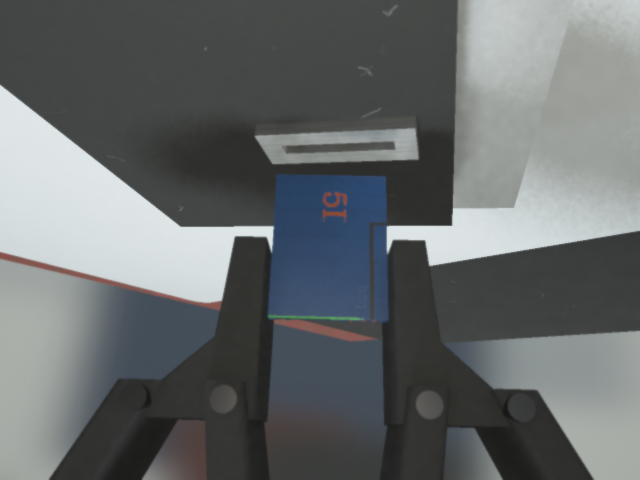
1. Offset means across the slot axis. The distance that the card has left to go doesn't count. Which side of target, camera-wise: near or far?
Far.

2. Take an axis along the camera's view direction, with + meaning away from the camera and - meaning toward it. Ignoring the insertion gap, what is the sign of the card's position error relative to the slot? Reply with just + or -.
+

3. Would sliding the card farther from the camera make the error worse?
Yes

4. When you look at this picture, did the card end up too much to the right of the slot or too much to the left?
left

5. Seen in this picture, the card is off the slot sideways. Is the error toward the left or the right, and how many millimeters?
Toward the left, 0.9 mm

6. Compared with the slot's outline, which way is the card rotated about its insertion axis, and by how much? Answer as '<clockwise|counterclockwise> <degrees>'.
clockwise 12

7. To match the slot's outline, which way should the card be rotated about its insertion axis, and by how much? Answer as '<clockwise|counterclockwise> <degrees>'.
counterclockwise 12

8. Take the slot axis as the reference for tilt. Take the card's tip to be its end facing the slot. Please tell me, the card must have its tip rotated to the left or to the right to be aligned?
To the right.
